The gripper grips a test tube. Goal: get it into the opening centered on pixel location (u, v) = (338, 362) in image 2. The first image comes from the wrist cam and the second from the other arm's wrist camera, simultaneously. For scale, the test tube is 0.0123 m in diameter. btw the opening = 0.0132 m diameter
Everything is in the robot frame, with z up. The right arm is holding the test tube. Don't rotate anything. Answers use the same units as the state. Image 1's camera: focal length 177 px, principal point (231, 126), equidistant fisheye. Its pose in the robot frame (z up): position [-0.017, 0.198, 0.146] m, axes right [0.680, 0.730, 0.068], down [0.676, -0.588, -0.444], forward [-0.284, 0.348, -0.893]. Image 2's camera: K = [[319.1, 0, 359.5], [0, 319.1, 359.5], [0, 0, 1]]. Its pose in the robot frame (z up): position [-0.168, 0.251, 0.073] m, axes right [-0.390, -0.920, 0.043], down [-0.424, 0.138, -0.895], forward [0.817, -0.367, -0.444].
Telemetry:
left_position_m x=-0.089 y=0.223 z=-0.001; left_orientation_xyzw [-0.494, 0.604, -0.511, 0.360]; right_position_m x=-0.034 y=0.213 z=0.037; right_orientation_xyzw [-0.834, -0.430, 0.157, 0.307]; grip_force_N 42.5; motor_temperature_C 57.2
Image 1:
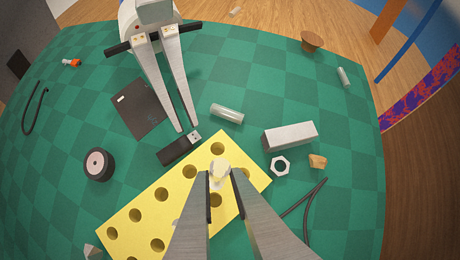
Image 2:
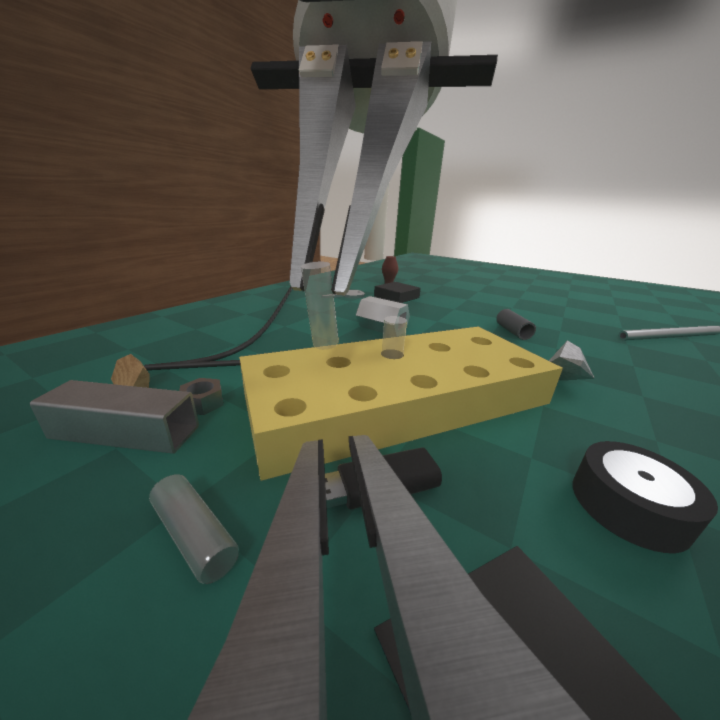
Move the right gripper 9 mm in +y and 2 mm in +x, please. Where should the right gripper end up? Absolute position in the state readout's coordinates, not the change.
x=-0.032 y=0.222 z=0.037
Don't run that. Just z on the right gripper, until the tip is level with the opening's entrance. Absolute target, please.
x=-0.034 y=0.213 z=0.022
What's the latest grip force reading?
42.5 N
